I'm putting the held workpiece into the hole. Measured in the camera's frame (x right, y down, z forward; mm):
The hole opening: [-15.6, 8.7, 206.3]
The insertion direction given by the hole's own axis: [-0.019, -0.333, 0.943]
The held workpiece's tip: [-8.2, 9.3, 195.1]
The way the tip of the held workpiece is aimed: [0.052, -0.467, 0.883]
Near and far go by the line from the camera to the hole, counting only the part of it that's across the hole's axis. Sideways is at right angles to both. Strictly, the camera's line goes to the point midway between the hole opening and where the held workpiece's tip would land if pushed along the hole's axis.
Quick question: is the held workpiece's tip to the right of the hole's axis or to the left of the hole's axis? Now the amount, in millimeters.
Right, 7 mm
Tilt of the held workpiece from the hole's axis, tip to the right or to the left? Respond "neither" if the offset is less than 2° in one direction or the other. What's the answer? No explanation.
Right
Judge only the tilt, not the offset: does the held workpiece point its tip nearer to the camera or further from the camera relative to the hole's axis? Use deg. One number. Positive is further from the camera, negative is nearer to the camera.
-9
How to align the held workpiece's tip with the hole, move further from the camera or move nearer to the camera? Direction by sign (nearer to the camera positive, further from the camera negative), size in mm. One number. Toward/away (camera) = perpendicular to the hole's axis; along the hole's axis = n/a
-4
